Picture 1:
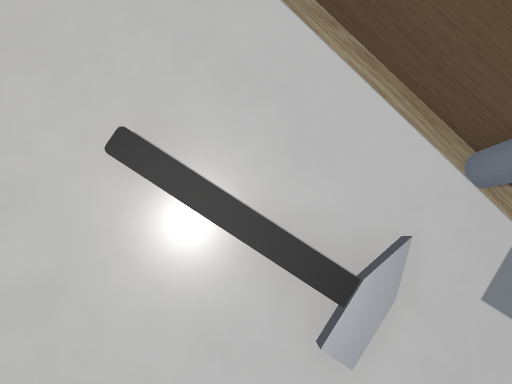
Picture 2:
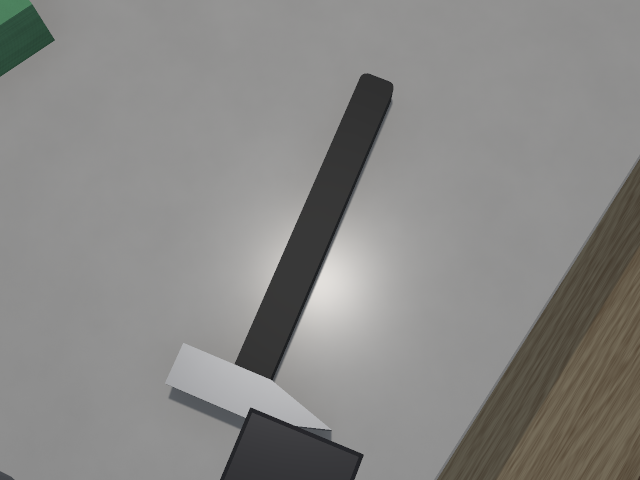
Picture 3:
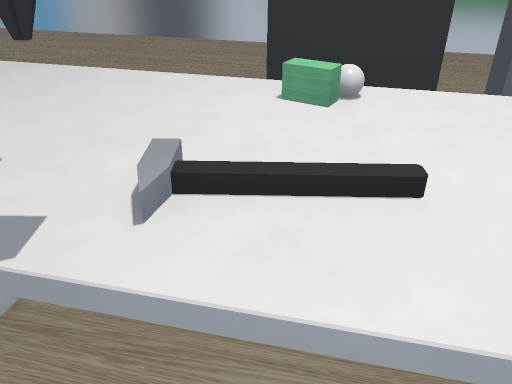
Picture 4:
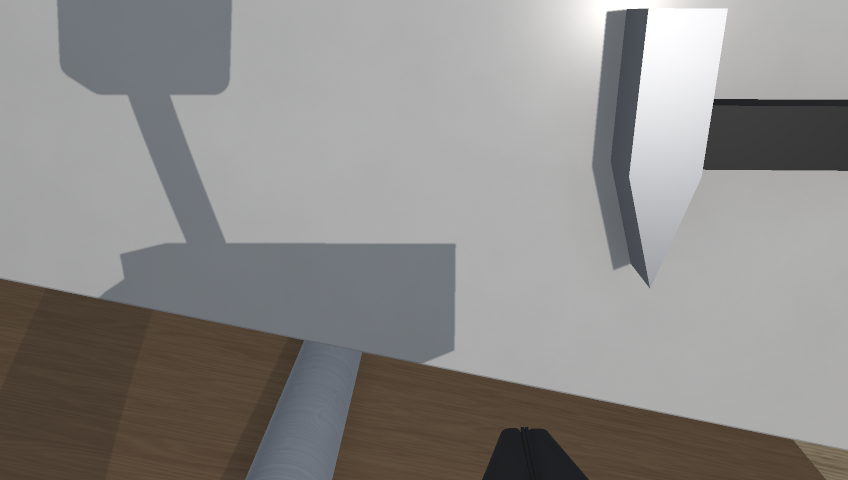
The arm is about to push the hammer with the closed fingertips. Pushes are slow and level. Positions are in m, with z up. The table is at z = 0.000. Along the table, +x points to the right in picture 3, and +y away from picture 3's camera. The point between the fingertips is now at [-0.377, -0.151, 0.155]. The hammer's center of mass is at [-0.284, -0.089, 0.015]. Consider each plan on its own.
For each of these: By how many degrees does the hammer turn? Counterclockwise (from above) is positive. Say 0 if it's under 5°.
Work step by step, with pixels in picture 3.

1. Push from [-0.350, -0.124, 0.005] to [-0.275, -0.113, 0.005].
Center of mass: [175, 172]
Path: [102, 197] to [182, 192]
Looking along the push, its line passes 0.025 m right of the center of mass.
Pushing on the right turns it counterclockwise.
Answer: 41

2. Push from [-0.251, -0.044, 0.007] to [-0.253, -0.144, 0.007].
Center of mass: [175, 172]
Path: [212, 161] to [201, 207]
Looking along the push, its line passes 0.033 m left of the center of mass.
Pushing on the left turns it clockwise.
Answer: -54
